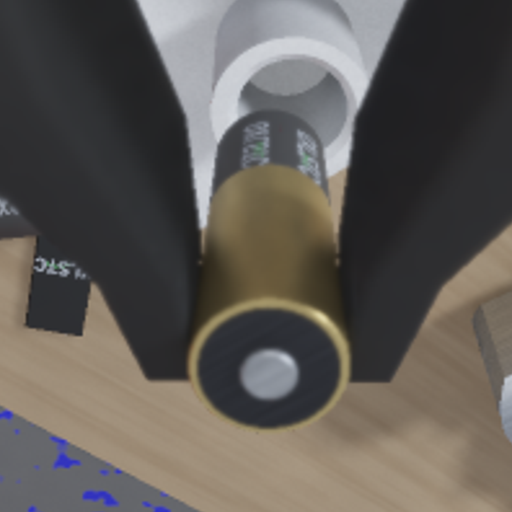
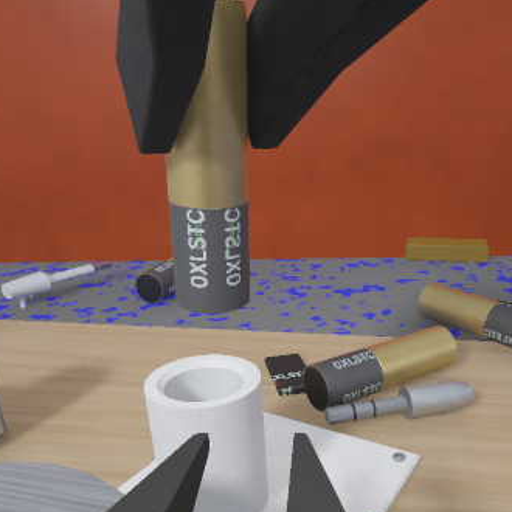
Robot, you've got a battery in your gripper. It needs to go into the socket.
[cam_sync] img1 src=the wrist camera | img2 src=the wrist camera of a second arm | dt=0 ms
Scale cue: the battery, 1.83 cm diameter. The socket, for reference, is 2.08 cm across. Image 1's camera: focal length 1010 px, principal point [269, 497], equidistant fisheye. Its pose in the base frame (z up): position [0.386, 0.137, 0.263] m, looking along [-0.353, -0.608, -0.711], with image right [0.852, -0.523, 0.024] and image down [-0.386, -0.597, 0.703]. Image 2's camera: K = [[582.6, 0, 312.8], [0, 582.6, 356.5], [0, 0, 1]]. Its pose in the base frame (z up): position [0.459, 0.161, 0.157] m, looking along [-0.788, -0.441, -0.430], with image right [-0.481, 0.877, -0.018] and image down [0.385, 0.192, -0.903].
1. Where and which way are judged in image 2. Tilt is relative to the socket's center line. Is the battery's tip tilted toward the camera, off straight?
No.
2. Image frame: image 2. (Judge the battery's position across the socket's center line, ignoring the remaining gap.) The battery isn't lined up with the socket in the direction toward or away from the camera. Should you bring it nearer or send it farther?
Nearer
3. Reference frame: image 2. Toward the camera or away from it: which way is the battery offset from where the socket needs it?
Away
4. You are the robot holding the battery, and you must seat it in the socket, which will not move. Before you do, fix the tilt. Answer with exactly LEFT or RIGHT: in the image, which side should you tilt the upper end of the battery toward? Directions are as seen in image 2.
LEFT
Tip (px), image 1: [270, 159]
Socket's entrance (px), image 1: [292, 113]
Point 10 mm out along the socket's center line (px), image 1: [295, 134]
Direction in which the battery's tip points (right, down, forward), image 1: [0.00, -0.65, 0.76]
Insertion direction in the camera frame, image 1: [-0.02, -0.70, 0.71]
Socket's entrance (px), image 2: [203, 379]
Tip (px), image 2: [213, 299]
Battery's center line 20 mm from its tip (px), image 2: [209, 221]
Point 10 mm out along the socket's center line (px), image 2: [199, 344]
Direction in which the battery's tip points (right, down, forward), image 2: [-0.04, 0.88, 0.47]
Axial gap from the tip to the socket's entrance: 0.022 m
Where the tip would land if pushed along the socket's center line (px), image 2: [220, 375]
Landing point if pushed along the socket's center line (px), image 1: [267, 110]
